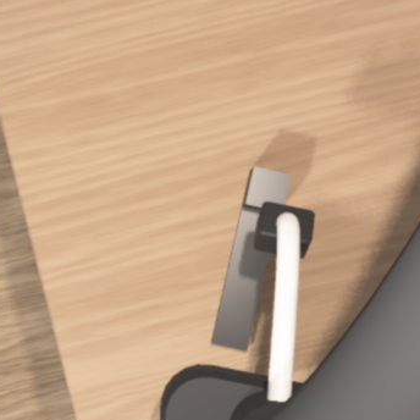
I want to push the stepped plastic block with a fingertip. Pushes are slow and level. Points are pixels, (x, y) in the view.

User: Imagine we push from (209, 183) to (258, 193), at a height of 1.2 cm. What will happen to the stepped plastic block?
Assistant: It slides, and turns clockwise by about 15° (seen from above).

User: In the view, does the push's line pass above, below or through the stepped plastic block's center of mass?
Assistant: Above it
